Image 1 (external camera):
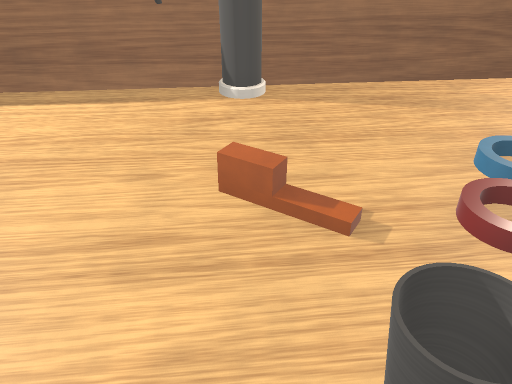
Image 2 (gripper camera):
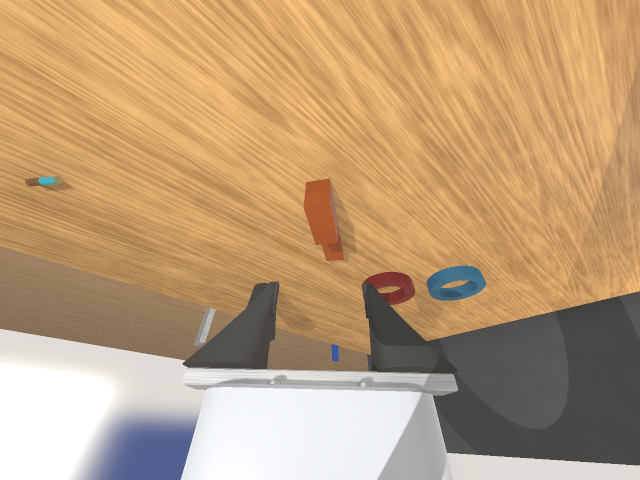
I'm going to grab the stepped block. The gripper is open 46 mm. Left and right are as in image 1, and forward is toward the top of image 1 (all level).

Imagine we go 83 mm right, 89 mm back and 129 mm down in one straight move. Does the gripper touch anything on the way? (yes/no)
no
